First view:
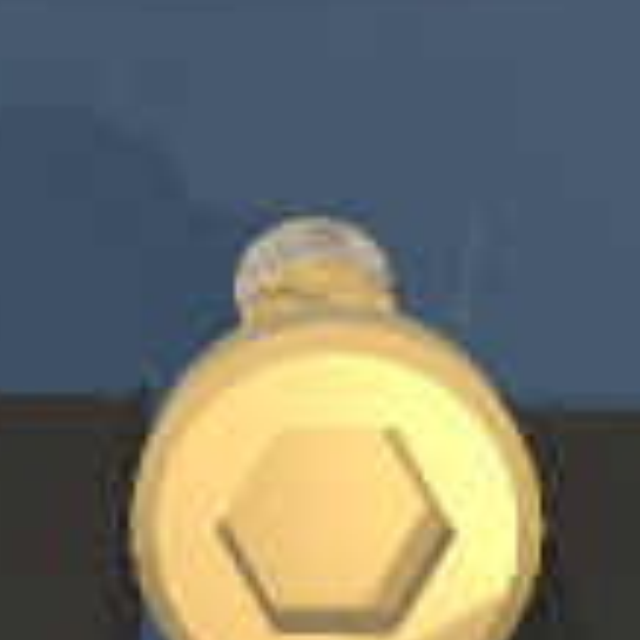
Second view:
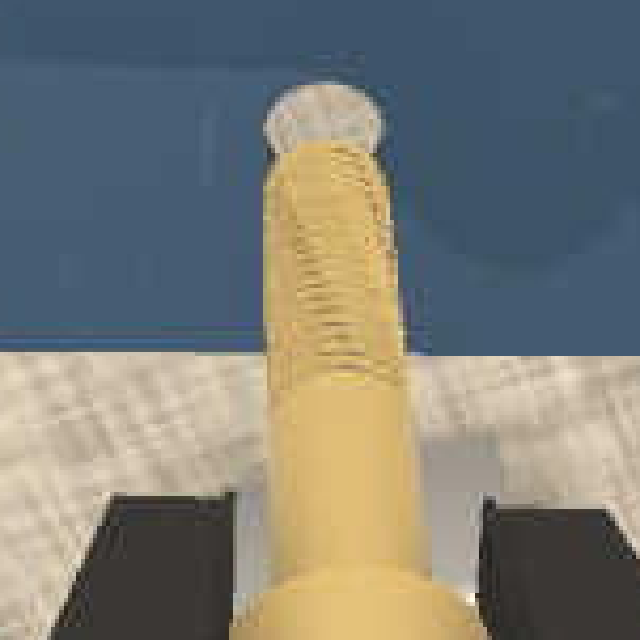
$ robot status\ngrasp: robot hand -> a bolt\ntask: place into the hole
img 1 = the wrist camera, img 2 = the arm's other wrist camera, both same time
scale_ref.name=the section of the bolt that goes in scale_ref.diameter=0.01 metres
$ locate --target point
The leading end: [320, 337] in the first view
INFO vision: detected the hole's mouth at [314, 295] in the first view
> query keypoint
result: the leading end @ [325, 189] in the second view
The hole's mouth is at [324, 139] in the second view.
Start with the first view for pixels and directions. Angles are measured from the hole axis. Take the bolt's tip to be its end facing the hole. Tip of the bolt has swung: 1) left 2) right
2
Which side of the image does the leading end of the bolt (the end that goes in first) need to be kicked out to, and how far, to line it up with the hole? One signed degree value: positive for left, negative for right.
2°
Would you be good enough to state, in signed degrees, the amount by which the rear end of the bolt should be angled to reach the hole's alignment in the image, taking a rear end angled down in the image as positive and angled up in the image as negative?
+7°
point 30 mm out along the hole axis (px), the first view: [334, 425]
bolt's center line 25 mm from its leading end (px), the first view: [325, 399]
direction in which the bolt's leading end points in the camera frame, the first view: [0.04, -0.07, 1.00]
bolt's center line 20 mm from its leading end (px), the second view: [335, 340]
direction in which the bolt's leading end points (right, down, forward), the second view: [-0.01, -0.61, 0.79]
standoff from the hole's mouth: 10.4 mm
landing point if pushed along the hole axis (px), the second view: [324, 137]
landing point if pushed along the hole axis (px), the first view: [313, 298]
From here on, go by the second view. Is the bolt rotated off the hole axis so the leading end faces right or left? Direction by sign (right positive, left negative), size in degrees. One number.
-1
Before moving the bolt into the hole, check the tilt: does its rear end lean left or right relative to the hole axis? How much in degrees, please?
1 deg right
